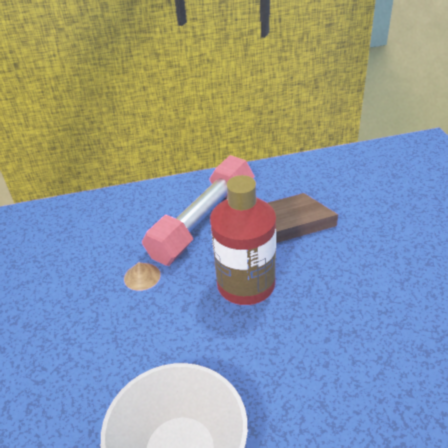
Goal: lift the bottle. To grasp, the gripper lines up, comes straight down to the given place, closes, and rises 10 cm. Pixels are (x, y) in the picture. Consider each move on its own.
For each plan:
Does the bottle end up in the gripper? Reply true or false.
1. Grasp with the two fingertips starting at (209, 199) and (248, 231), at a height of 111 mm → false
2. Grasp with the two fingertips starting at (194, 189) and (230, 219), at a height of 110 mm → false
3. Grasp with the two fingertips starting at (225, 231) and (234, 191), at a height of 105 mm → false
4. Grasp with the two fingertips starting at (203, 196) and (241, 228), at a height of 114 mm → false
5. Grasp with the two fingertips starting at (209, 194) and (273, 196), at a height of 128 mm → true
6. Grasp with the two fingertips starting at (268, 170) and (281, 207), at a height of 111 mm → false
